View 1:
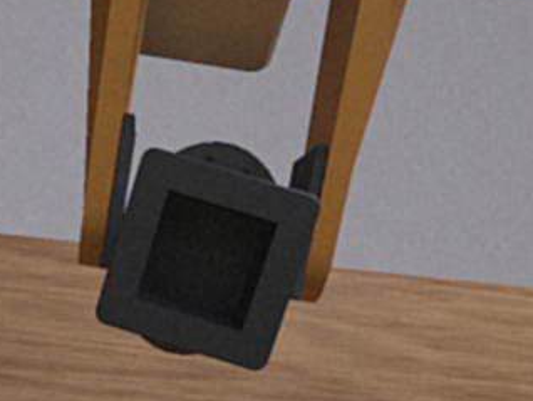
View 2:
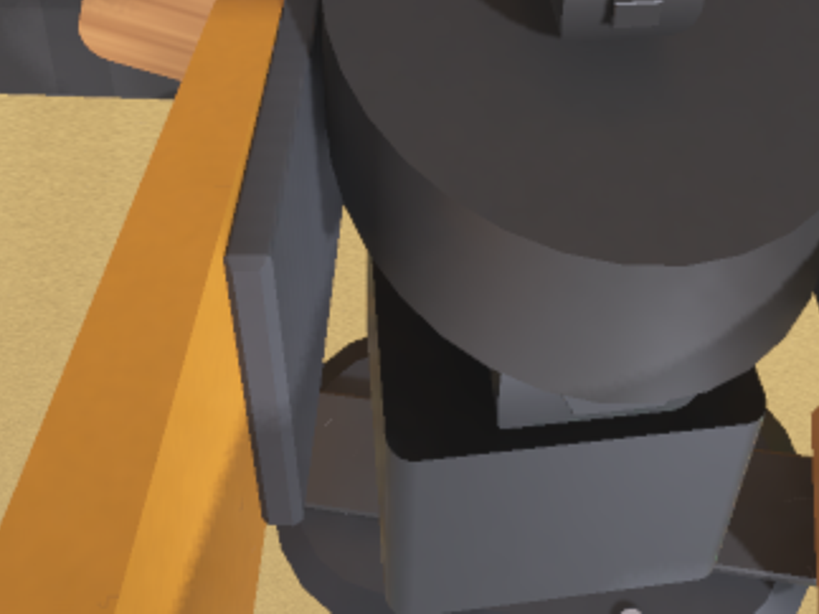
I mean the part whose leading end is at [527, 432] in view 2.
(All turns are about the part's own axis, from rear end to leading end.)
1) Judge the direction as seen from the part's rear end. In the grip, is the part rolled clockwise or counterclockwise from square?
counterclockwise

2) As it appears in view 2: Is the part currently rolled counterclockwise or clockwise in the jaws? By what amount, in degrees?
counterclockwise, 8°

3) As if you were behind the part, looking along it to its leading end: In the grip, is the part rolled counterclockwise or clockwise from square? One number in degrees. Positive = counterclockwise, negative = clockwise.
8

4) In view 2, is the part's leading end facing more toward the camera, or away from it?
away

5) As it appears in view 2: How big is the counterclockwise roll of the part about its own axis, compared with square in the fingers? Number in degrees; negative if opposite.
8
